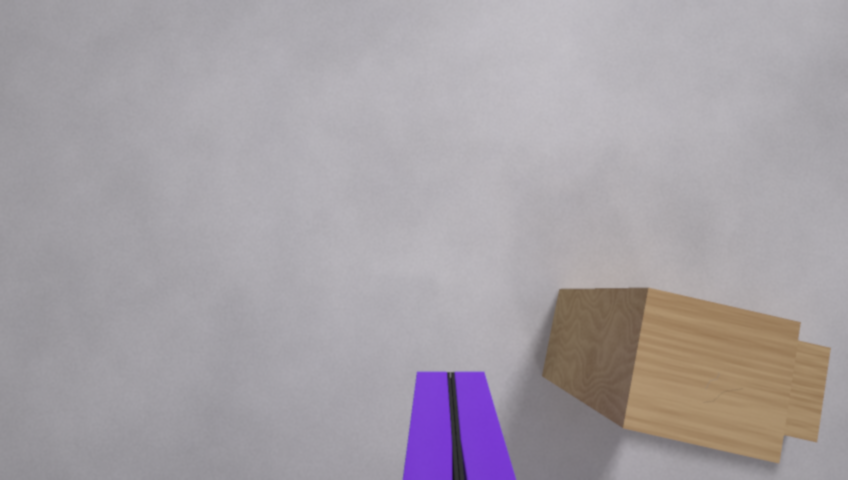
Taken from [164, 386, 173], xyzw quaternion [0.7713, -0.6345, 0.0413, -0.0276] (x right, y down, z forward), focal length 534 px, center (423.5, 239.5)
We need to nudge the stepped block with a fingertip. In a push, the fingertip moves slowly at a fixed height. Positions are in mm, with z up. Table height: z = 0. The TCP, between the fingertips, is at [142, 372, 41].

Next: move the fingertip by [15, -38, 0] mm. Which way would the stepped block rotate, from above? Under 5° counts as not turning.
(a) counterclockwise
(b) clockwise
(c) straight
c

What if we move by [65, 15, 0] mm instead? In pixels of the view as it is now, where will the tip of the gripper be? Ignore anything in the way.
[440, 127]

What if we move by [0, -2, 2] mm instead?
[459, 398]

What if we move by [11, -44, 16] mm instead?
[665, 399]

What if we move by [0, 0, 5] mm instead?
[450, 398]

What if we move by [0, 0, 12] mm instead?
[453, 405]
